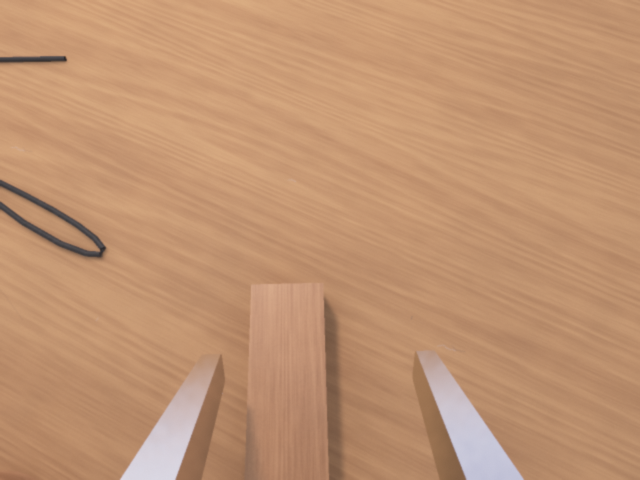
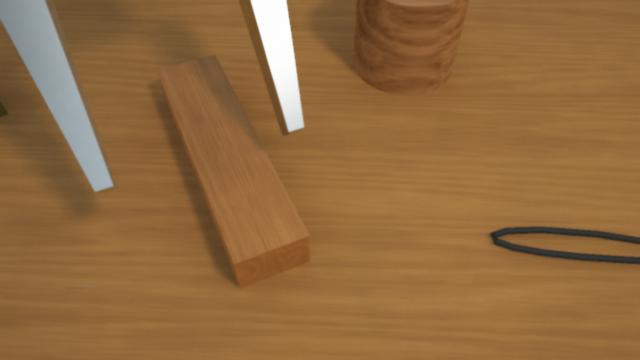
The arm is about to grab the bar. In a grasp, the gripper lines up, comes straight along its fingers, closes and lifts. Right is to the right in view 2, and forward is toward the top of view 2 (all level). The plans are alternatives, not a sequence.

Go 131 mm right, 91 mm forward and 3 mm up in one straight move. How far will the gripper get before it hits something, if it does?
About 79 mm

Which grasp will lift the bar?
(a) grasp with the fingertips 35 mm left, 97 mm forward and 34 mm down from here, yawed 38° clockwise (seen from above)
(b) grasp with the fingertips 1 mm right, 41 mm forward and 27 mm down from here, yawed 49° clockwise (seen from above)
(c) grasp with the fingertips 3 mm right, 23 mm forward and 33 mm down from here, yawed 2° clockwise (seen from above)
(c)

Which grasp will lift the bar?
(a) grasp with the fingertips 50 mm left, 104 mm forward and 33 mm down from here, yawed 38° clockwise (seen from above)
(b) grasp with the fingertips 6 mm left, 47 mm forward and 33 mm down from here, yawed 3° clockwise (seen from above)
(b)

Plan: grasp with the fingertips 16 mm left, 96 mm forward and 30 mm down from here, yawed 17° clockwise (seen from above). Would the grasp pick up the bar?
No

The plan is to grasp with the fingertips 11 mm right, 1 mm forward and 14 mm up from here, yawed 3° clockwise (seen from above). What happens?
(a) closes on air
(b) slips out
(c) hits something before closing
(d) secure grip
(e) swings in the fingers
a

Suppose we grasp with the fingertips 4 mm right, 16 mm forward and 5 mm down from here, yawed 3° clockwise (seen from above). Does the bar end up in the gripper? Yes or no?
No
